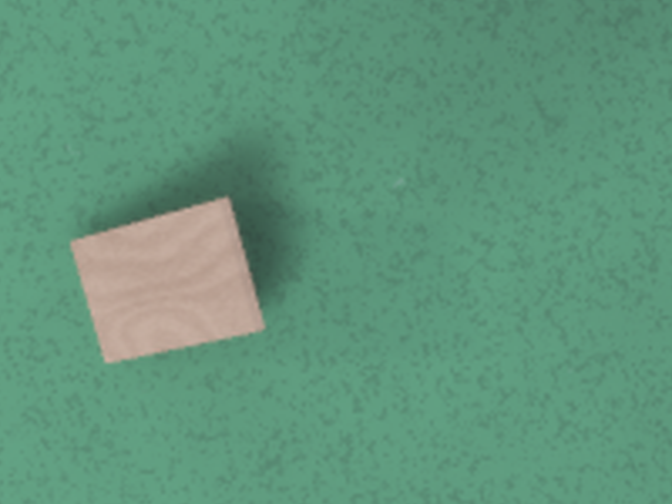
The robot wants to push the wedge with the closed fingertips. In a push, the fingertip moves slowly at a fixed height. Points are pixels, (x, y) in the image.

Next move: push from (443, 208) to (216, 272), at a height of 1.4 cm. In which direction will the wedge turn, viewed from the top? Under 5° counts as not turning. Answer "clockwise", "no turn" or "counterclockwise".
no turn
